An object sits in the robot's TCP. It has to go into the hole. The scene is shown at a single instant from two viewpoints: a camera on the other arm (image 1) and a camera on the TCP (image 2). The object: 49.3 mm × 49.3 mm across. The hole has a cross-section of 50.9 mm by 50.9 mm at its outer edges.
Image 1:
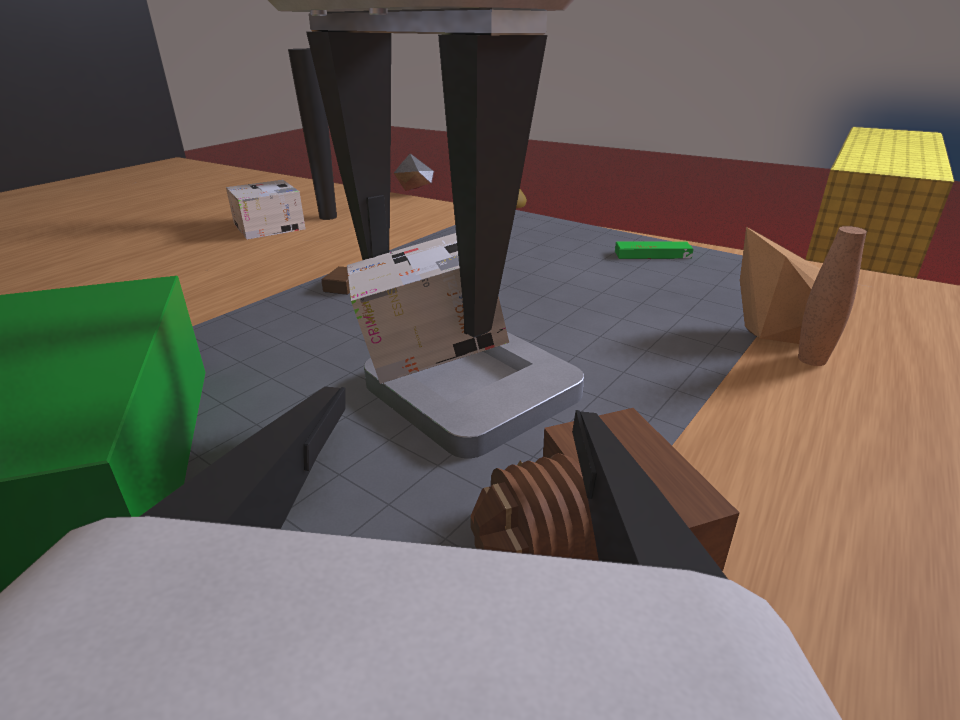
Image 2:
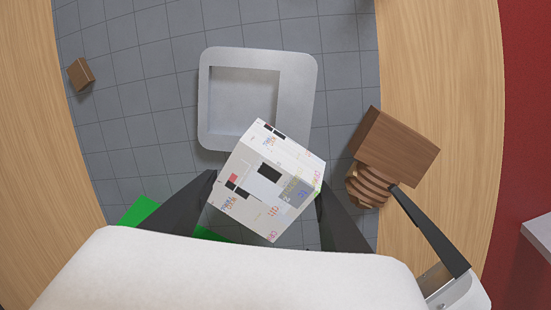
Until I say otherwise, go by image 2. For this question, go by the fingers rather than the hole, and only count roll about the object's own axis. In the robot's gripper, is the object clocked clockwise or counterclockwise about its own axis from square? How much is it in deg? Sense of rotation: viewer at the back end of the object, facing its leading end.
26° clockwise
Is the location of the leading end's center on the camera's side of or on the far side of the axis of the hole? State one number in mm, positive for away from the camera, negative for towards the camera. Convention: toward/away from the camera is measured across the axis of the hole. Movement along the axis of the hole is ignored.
25.4
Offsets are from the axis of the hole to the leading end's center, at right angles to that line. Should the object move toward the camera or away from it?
toward
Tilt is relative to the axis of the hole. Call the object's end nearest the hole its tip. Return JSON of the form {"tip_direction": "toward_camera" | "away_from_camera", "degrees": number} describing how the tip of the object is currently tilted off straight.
{"tip_direction": "toward_camera", "degrees": 10}
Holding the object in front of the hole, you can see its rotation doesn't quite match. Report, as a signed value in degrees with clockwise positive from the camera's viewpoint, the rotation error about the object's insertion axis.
+27 degrees
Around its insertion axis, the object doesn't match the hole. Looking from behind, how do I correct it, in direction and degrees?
Counter-clockwise by 27°
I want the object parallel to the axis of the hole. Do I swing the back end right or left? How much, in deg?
9° right
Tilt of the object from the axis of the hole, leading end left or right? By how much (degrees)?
9° right
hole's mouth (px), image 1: (459, 361)
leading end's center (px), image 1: (434, 339)
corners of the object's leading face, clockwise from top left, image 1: (371, 336), (479, 302), (509, 342), (380, 384)
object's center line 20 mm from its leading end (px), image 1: (421, 293)
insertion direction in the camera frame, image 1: [0.01, 0.86, 0.50]
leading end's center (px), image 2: (272, 168)
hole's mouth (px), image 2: (241, 102)
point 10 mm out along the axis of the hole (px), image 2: (239, 105)
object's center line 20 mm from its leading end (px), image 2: (263, 184)
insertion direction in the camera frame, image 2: [0.04, -0.37, 0.93]
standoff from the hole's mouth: 34.9 mm
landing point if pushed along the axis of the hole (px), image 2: (274, 149)
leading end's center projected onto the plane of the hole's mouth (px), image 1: (438, 410)
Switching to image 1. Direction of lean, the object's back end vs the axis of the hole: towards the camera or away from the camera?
away
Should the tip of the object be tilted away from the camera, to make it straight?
Yes
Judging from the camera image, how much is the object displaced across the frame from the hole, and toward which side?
10.5 mm toward the left
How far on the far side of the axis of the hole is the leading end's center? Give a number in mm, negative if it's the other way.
-41.1
